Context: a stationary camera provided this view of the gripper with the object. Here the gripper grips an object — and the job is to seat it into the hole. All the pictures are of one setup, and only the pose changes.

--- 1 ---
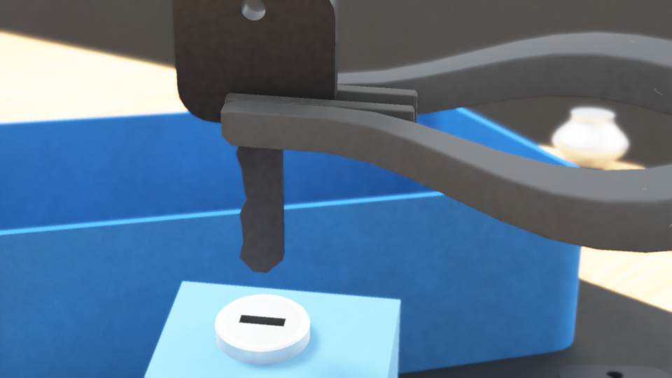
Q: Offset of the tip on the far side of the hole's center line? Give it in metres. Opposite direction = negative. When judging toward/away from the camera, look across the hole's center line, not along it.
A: 0.0000
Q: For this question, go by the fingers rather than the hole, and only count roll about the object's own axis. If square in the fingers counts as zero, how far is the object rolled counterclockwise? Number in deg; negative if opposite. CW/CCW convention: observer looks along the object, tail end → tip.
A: 0
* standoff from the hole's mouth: 0.0117 m

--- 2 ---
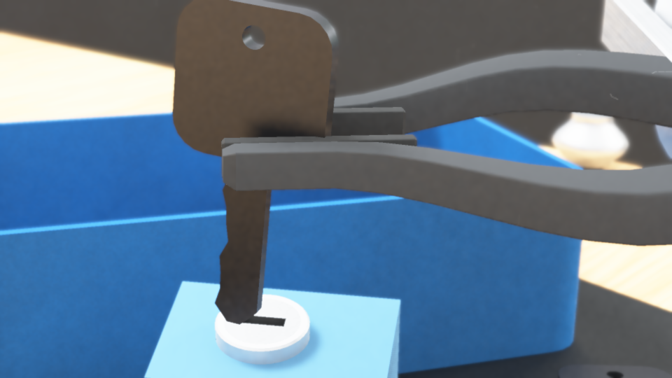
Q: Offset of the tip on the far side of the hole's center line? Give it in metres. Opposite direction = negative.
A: -0.0123
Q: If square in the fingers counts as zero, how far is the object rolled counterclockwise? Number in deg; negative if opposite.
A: -25
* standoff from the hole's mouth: 0.0093 m

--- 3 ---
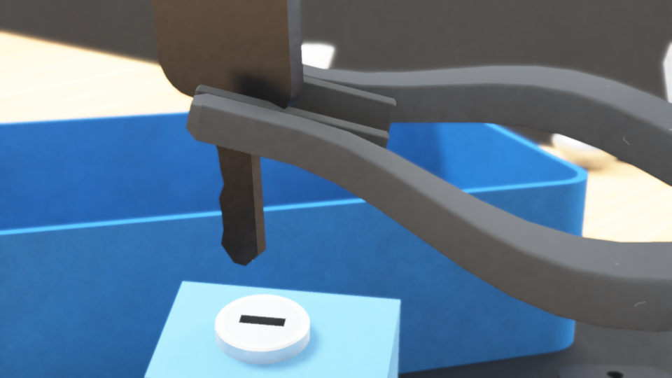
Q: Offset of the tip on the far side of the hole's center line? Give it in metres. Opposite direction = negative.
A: -0.0076
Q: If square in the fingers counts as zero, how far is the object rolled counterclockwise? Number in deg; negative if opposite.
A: -25
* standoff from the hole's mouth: 0.0185 m

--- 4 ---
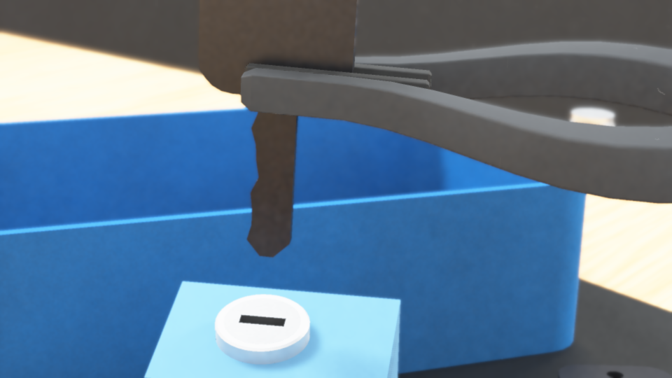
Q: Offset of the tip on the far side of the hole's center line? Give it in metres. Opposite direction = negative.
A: +0.0026
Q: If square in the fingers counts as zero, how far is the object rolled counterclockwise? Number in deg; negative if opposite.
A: 0
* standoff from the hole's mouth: 0.0131 m
